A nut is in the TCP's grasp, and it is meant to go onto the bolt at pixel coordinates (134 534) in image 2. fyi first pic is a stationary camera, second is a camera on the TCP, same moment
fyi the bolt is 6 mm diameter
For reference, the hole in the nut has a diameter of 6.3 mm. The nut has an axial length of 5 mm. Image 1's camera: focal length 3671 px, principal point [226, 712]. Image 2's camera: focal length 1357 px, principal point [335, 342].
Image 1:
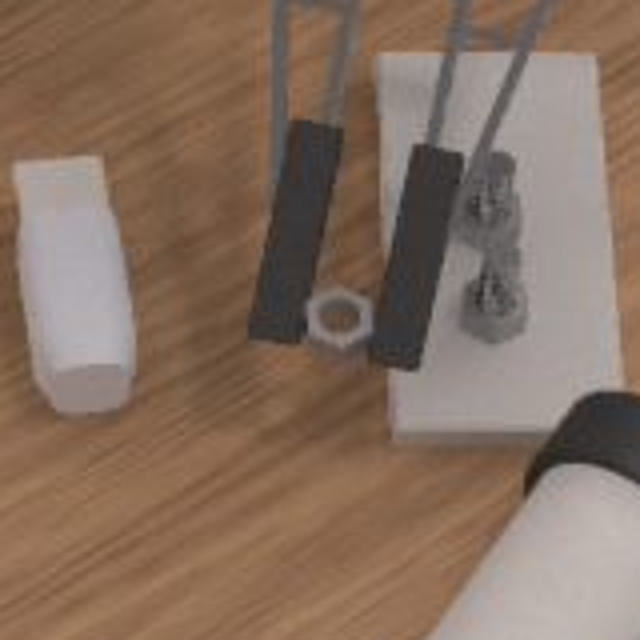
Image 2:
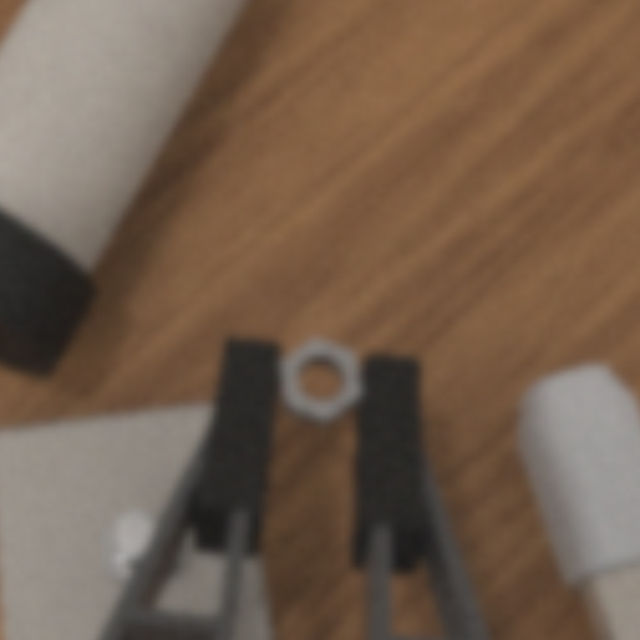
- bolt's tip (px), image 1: [503, 256]
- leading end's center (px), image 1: [337, 336]
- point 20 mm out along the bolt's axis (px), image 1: [517, 175]
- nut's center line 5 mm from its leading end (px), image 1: [339, 316]
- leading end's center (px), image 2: [318, 389]
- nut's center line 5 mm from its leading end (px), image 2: [321, 378]
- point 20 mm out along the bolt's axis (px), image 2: [123, 503]
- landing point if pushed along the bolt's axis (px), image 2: [318, 391]
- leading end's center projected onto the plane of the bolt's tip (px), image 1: [336, 340]
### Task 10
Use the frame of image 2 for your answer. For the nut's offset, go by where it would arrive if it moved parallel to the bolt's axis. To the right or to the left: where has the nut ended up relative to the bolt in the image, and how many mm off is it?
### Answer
To the right, 23.1 mm
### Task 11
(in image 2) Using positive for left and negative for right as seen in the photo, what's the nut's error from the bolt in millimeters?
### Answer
-23.1 mm
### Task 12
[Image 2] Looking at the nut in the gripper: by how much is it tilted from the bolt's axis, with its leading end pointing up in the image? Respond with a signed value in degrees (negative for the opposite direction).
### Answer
0
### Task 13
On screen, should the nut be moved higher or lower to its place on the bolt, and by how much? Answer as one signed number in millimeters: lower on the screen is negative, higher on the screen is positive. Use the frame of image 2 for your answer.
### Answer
-19.2 mm
